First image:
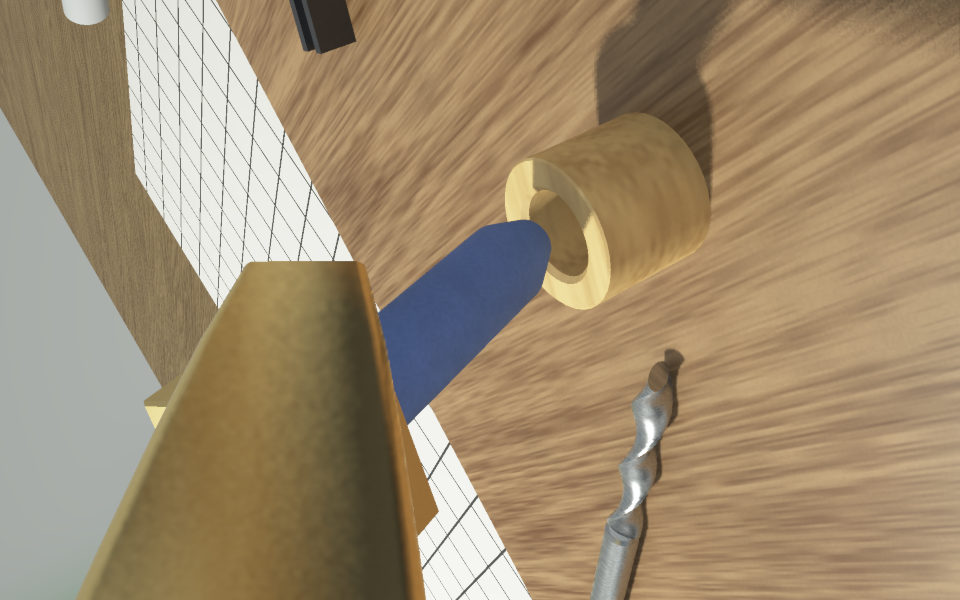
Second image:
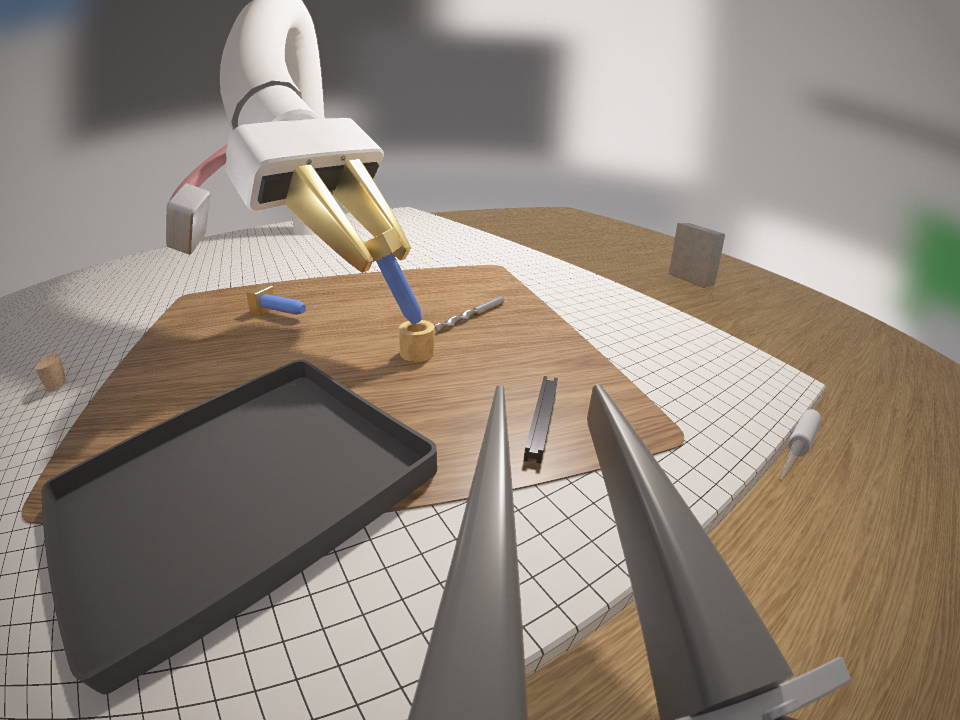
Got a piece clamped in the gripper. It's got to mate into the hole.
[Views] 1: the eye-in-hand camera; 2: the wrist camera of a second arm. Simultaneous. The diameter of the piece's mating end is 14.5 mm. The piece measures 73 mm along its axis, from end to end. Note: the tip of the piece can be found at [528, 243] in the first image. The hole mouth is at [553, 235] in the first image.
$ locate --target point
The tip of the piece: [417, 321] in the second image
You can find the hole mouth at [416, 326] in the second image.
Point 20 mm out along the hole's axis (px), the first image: [459, 282]
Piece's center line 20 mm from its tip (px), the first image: [471, 295]
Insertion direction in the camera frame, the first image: [0.80, -0.41, 0.44]
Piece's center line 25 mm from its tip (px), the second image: [402, 293]
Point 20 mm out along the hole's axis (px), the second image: [415, 303]
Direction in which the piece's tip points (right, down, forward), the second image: [0.40, 0.84, 0.36]
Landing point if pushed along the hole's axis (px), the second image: [417, 327]
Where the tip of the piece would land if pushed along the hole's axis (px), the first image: [549, 232]

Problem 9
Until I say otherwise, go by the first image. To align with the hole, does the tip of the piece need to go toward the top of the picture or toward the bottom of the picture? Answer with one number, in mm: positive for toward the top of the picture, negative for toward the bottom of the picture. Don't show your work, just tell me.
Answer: -0.8

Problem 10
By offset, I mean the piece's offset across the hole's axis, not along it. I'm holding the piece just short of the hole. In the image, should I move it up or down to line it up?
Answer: down

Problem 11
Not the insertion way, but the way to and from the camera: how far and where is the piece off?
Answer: 0.7 mm too far from the camera

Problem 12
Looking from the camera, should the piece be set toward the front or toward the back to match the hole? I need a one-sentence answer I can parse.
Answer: It should be set toward the front.

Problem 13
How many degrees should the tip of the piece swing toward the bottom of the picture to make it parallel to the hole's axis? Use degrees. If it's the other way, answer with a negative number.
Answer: +10

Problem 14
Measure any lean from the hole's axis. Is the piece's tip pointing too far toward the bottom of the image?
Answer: No

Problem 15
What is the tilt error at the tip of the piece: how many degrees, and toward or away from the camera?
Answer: 24° away from the camera

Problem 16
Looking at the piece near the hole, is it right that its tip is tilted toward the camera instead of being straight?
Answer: No

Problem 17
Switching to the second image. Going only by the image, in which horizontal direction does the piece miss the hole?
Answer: Rightward
